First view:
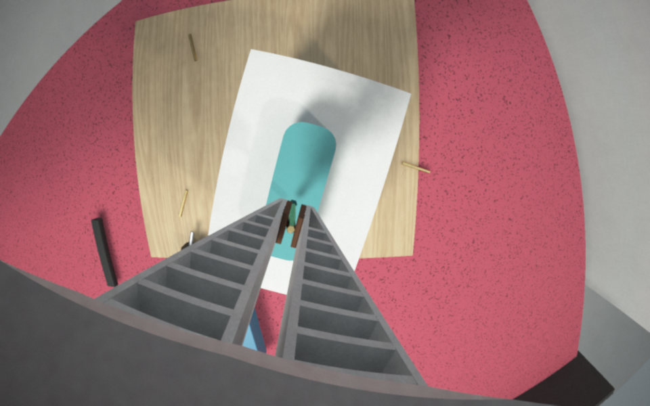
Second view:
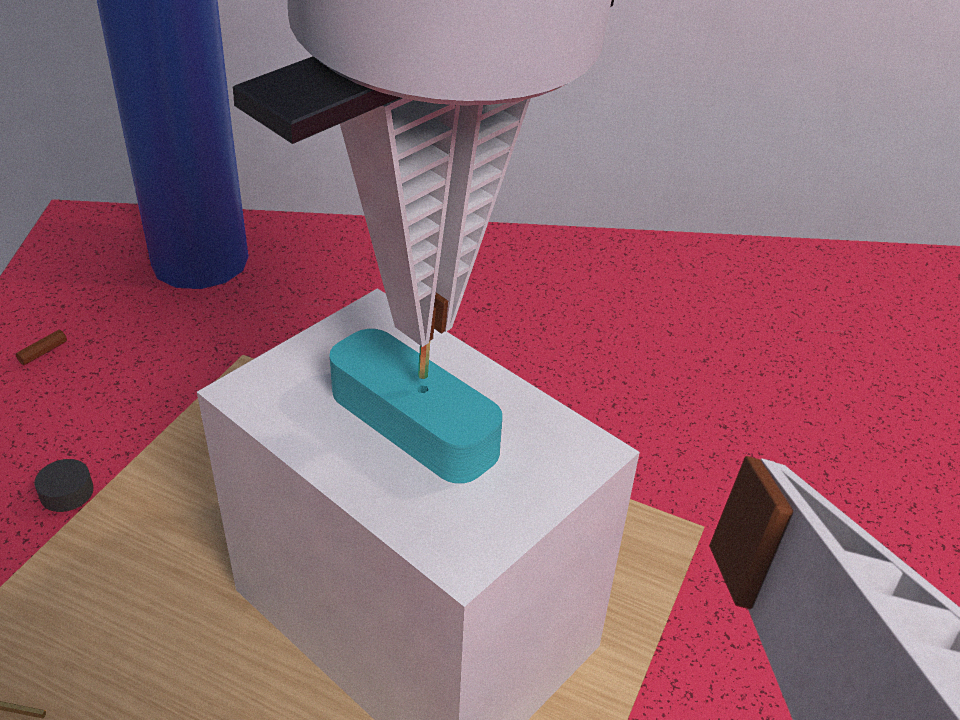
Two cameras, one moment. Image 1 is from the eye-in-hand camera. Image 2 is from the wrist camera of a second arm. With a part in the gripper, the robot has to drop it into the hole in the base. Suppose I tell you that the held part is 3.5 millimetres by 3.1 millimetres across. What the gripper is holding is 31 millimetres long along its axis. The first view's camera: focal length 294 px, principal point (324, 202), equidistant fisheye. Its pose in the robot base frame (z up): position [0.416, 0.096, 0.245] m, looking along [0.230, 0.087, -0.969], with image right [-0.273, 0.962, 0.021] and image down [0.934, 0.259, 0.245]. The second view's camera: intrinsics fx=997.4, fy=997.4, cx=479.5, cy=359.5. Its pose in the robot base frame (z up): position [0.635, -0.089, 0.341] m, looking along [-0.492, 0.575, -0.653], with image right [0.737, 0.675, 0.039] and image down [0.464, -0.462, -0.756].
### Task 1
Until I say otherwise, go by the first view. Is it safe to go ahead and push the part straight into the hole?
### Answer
Not yet. Swing the part's rear end 3.9° left, pivoting on its tip. Then slide it straight in.
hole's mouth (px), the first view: (293, 203)
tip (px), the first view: (292, 206)
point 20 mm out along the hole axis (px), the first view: (289, 215)
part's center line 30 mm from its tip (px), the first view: (290, 228)
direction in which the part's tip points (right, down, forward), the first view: [-0.09, -0.26, 0.96]
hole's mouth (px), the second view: (422, 389)
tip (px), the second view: (422, 376)
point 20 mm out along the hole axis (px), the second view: (422, 345)
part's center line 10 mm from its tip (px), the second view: (424, 353)
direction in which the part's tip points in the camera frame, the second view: [-0.09, 0.79, 0.61]
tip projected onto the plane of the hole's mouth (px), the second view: (422, 388)
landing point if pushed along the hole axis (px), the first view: (293, 203)
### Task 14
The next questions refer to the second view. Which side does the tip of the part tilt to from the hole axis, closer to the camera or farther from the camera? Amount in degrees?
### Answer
closer, 2.7°
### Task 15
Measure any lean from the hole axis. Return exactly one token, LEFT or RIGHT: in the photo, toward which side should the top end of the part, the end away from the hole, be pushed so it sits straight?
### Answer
LEFT
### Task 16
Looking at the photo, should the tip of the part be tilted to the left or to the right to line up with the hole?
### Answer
To the right.
